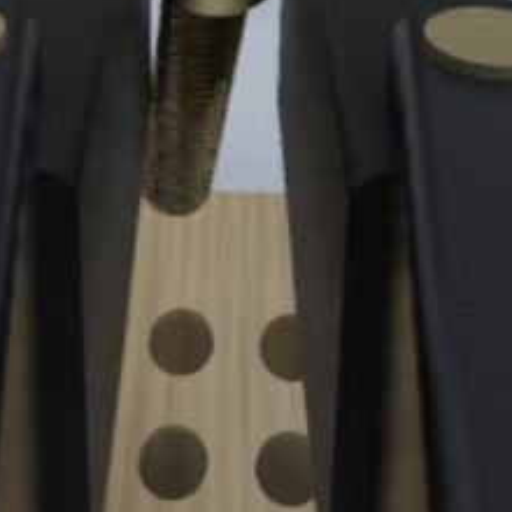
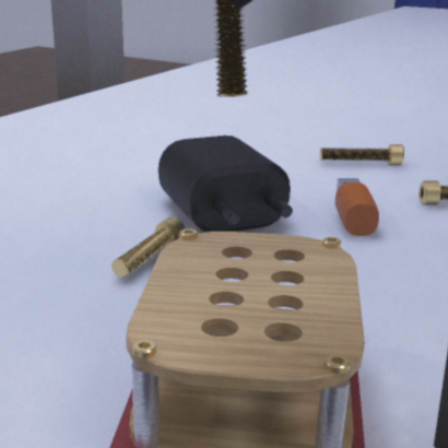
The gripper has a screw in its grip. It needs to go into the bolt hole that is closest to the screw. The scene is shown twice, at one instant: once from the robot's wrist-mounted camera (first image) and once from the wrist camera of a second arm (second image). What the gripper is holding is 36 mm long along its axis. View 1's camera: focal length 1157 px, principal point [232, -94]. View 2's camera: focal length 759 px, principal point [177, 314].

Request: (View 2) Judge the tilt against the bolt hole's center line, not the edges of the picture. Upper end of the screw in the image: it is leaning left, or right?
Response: left

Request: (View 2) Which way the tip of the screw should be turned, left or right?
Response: It should be turned to the left.

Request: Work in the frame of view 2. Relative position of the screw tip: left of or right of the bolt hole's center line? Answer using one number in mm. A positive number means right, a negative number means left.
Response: 0.0

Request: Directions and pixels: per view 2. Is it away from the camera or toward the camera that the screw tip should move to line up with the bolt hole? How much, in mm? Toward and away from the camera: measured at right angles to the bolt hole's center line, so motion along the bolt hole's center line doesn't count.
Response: 0.3 mm toward

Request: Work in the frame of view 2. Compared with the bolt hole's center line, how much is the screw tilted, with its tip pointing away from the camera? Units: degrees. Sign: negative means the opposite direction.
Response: -6

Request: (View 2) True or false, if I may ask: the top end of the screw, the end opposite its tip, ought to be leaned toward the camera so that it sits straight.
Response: True
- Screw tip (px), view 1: [175, 185]
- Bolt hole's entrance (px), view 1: [181, 341]
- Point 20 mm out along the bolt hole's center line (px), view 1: [177, 278]
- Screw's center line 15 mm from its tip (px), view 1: [191, 86]
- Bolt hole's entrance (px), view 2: [226, 299]
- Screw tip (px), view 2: [232, 95]
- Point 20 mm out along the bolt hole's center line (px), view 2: [228, 208]
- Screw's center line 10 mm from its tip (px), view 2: [229, 37]
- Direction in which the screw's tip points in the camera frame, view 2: [0.07, 0.92, 0.38]
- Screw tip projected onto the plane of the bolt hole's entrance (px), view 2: [226, 298]
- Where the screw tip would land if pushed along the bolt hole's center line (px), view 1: [183, 341]
